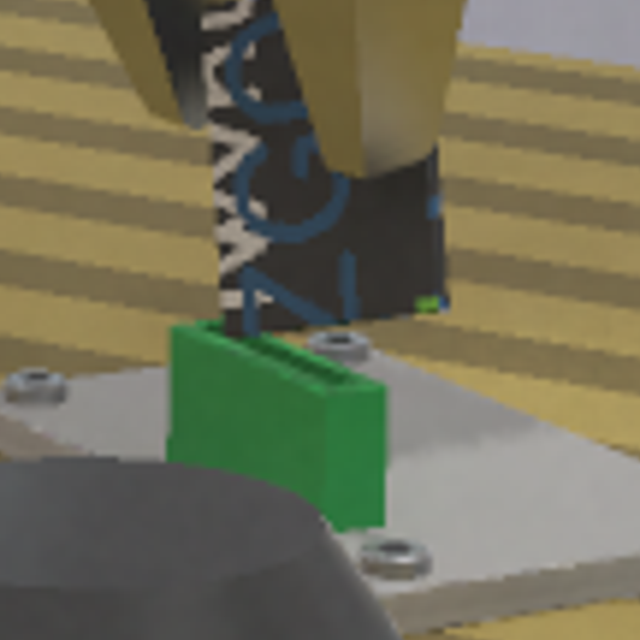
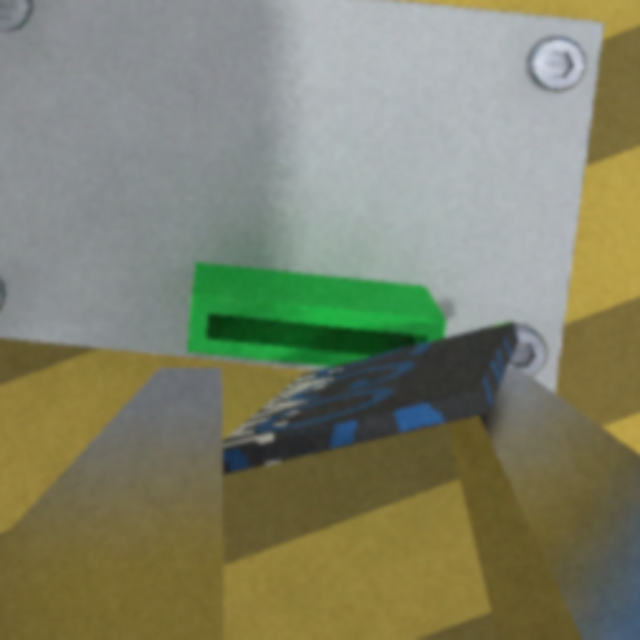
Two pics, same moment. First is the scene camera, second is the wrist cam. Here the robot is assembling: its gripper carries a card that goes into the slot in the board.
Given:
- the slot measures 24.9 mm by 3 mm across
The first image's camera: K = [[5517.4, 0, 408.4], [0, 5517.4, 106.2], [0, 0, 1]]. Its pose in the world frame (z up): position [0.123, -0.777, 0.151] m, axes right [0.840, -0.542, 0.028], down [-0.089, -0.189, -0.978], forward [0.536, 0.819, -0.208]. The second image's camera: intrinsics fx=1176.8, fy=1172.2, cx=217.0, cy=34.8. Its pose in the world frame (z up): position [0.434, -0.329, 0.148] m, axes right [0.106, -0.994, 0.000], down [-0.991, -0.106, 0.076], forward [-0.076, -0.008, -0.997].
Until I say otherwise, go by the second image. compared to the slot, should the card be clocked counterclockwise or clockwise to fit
clockwise
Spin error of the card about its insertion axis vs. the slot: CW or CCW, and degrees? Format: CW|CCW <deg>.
CCW 25
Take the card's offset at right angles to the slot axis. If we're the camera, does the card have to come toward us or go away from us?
toward us
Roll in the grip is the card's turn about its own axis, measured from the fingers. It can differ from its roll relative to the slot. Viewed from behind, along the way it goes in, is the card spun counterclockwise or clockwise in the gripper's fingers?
counterclockwise
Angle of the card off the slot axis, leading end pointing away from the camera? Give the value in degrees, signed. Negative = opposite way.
14
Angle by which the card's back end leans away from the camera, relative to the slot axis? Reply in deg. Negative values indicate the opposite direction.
-14
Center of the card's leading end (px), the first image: x=335, y=325
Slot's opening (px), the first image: x=277, y=353
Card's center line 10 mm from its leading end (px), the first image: x=328, y=219
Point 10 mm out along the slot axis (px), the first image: x=279, y=250
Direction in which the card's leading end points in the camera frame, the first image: [0.07, 0.99, -0.13]
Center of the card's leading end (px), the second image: x=408, y=357
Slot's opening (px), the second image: x=317, y=337
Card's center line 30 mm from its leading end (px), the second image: x=348, y=428
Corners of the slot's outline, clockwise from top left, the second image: x=208, y=313, x=428, y=336, x=425, y=361, x=205, y=338
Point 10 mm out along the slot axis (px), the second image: x=325, y=369
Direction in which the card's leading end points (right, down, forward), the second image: [0.32, 0.06, 0.94]
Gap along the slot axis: 5 mm
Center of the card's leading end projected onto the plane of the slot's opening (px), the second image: x=401, y=342
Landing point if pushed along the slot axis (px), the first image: x=334, y=375
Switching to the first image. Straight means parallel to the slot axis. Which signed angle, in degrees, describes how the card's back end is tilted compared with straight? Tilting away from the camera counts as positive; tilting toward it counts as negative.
+20°
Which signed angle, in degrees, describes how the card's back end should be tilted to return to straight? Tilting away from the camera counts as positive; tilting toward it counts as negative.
-20°
